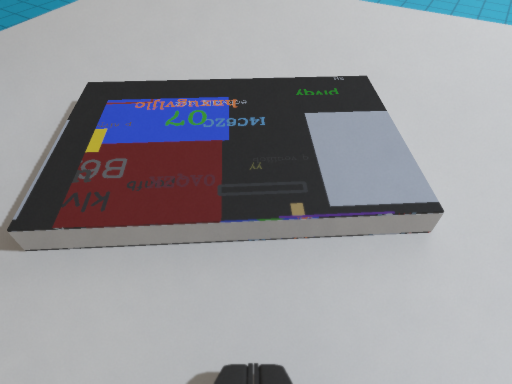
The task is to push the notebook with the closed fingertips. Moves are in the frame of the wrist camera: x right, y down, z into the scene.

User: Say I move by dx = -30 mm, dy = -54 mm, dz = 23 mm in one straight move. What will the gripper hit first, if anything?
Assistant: Nothing

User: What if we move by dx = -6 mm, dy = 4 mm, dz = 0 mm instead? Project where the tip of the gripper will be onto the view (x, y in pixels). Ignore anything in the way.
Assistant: (230, 383)
